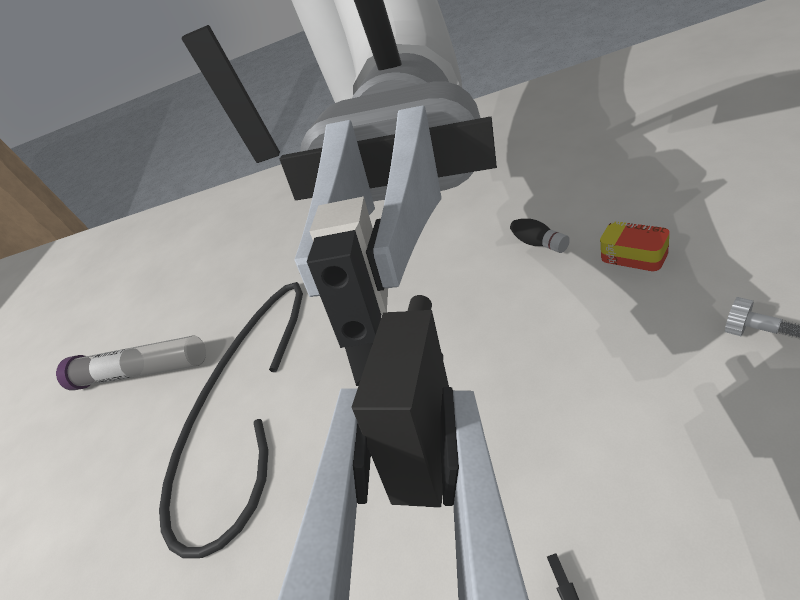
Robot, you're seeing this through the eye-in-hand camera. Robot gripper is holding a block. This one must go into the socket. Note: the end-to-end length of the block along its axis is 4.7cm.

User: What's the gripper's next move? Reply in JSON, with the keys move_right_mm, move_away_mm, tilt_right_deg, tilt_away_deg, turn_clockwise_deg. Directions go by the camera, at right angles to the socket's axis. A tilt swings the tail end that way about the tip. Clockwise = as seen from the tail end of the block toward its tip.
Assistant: {"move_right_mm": -25.9, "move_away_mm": -3.5, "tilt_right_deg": 9, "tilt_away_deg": -2, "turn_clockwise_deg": 0}
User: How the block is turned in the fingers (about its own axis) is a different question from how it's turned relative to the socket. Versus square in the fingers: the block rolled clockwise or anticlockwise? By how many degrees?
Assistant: 13 degrees anticlockwise
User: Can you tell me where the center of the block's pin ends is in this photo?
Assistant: (427, 329)
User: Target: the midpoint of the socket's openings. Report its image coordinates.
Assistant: (344, 305)
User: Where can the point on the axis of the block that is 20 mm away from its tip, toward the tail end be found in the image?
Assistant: (417, 377)
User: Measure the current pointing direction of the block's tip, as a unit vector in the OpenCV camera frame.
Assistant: [0.18, -0.61, 0.77]
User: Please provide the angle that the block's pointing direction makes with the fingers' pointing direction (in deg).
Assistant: 9
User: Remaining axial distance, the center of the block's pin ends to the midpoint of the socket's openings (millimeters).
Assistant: 5.2 mm
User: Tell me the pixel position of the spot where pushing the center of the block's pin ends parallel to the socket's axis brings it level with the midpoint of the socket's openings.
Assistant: (427, 319)
